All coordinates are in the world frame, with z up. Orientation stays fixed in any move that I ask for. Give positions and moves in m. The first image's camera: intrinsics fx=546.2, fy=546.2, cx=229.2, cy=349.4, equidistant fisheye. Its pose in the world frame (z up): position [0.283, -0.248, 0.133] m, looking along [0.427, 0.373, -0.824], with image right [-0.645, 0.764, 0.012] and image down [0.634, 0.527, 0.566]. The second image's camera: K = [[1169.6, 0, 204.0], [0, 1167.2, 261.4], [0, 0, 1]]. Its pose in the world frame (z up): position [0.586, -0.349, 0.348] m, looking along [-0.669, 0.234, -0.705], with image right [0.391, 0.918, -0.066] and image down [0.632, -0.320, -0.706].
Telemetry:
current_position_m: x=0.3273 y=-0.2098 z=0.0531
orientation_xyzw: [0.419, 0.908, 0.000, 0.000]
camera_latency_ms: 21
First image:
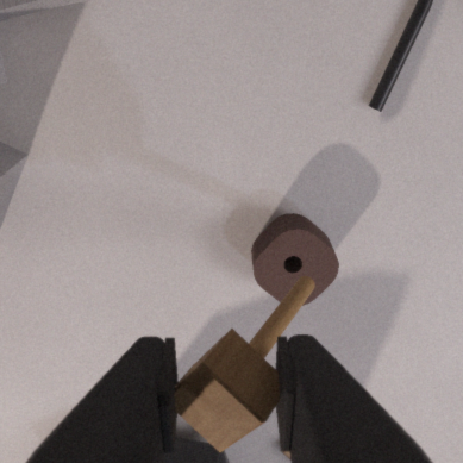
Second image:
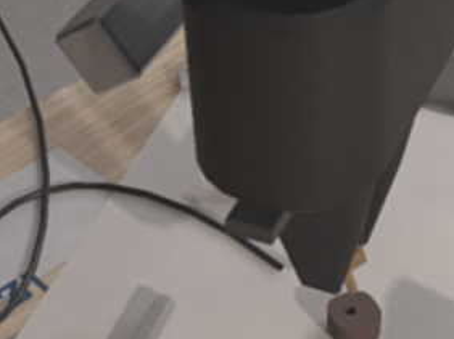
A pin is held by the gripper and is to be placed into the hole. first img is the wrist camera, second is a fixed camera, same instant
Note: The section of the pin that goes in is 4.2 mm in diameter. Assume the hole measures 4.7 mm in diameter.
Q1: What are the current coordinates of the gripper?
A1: x=0.3273 y=-0.2098 z=0.0531
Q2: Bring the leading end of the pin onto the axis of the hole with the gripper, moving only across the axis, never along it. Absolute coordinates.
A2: x=0.3287 y=-0.2113 z=0.0531
